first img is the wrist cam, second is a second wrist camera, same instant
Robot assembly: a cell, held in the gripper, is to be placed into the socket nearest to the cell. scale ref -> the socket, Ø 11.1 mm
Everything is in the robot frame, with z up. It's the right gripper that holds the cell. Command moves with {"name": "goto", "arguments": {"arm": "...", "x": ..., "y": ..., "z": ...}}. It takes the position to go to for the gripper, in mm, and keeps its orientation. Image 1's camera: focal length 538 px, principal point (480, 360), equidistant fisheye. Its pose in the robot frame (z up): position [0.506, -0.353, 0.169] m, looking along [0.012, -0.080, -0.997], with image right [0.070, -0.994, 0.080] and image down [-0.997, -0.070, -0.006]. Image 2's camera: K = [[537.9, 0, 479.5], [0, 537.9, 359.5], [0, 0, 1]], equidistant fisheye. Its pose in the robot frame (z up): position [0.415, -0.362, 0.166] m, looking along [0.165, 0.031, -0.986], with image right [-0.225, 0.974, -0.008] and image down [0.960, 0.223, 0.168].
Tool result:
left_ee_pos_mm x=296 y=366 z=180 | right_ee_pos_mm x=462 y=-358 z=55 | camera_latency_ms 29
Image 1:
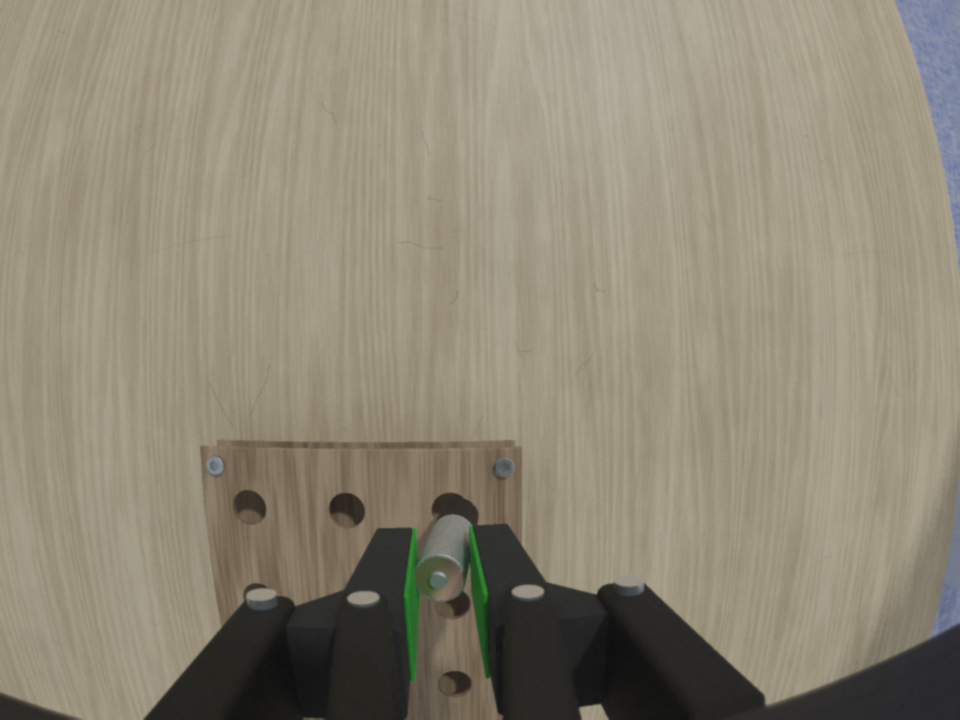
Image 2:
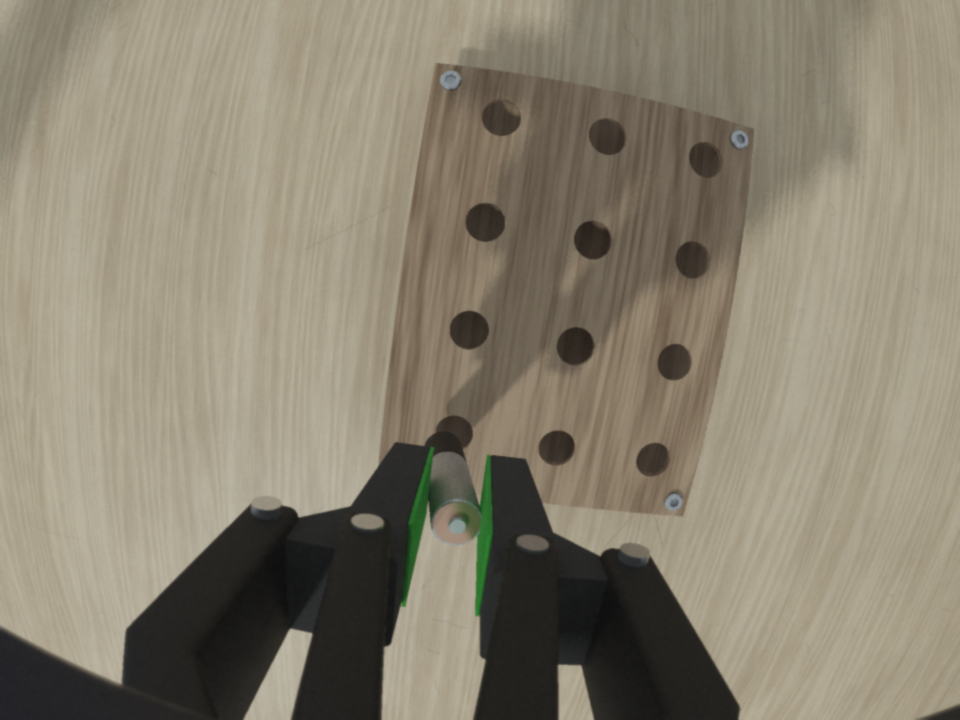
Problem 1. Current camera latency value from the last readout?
29 ms
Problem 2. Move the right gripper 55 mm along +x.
{"name": "goto", "arguments": {"arm": "right", "x": 517, "y": -358, "z": 55}}
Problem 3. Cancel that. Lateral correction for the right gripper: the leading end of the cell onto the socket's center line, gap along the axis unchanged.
{"name": "goto", "arguments": {"arm": "right", "x": 460, "y": -356, "z": 55}}
